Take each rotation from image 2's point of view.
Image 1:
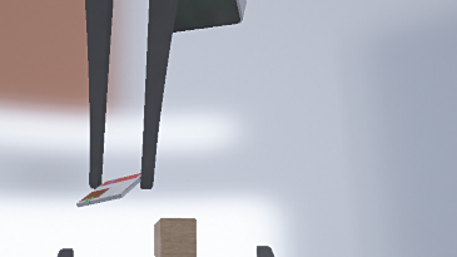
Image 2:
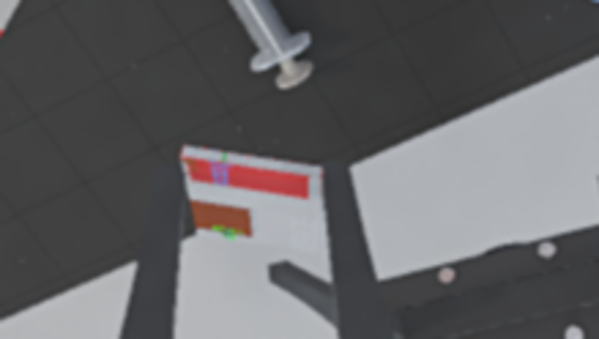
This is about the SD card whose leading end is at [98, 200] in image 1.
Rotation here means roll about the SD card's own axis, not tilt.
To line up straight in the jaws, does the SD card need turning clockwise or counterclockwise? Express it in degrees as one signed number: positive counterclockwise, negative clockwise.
12

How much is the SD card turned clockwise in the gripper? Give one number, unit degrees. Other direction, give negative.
12

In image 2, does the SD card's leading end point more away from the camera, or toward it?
Away
